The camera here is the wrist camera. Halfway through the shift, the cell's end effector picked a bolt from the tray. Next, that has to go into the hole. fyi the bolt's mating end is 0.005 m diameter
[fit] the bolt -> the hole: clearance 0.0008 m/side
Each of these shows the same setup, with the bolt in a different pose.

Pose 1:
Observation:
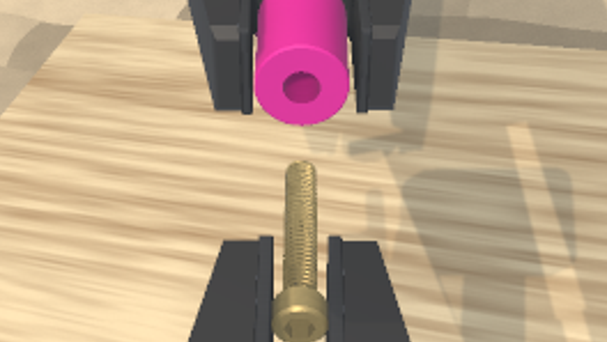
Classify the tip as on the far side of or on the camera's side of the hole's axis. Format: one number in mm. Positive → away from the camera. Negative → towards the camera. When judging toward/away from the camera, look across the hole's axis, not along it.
0
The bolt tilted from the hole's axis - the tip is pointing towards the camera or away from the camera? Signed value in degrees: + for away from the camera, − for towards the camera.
0
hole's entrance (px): x=301, y=87
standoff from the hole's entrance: 23 mm

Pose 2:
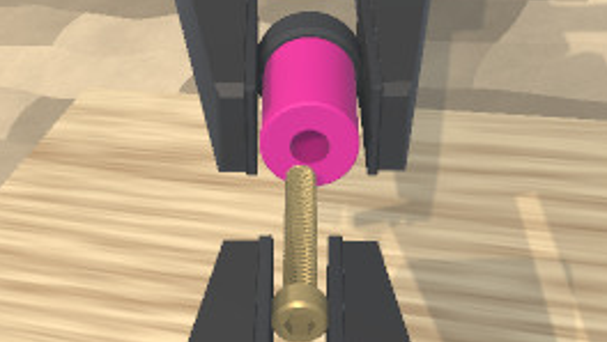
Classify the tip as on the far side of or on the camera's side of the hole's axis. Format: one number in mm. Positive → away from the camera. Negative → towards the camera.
0
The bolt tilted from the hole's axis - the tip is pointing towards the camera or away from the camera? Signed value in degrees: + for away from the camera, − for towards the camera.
-2
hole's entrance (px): x=309, y=147
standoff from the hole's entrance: 9 mm
